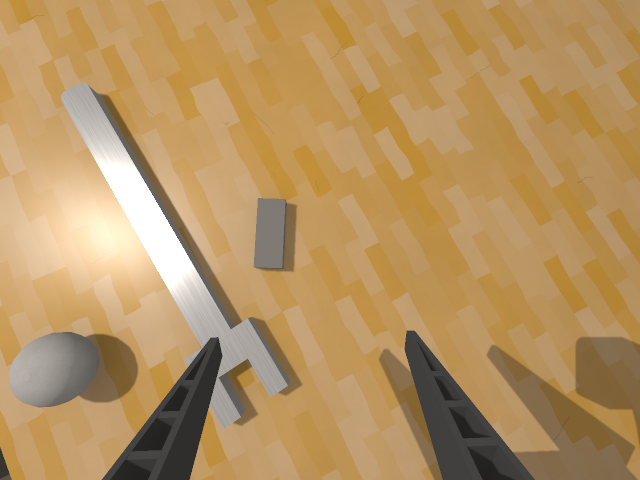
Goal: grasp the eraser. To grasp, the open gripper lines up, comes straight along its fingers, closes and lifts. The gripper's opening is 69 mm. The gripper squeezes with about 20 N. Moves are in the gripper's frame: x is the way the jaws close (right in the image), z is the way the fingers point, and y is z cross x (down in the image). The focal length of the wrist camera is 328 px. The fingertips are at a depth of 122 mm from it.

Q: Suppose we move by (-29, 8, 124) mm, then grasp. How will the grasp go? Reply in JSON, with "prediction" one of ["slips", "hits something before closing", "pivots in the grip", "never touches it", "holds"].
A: {"prediction": "holds"}
